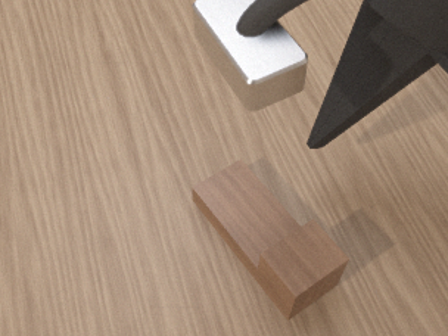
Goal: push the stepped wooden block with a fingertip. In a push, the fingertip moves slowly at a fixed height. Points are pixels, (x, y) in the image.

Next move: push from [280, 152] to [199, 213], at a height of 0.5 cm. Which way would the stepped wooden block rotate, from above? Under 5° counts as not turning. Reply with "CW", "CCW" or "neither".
CCW

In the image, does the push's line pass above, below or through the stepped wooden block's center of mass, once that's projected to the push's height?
Above it

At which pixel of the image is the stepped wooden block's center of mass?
[272, 242]

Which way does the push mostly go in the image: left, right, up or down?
left
